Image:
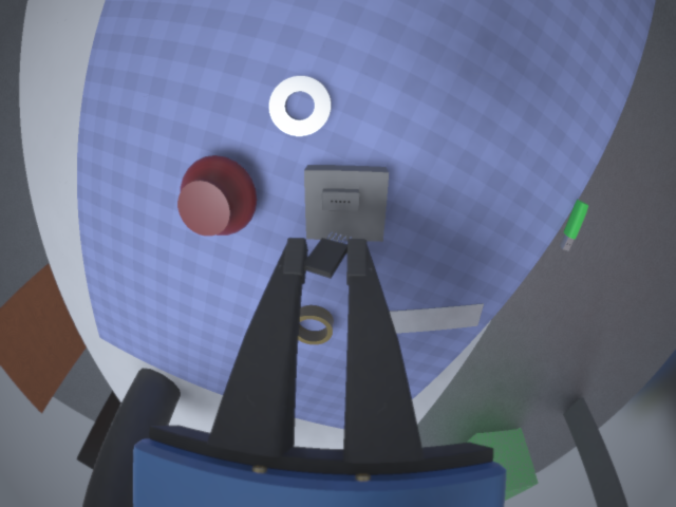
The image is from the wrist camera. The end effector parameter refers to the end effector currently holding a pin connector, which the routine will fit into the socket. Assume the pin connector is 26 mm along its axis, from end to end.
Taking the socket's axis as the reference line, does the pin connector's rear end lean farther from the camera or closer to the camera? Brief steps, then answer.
Tip at (341, 235)
20 mm back along its center line: (322, 262)
If it were straight, that would be at (339, 256)
The difference has a component of 10.0 px farther from the camera
At about 1.95 px/mm, that's 10.0 / 1.95 = 5.1 mm
Its rear end leans asin(5.1 / 20) = 15° that way, so its tip points closer to the camera
=> Farther

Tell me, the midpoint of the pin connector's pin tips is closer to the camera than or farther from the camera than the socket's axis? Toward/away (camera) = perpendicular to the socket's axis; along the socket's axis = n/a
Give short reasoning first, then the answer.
Tip at (341, 235), socket at (340, 201)
Gap along the axis ≈ 34.8 mm
Pushed straight in, it lands at (343, 208)
Its miss has a component of 6.7 px farther from the camera
Scale that way ≈ 1.57 px/mm
Offset = 6.7 / 1.57 = 4.3 mm
=> Farther
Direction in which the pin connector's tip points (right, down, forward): [0.41, -0.64, 0.64]
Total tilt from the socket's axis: 26 degrees
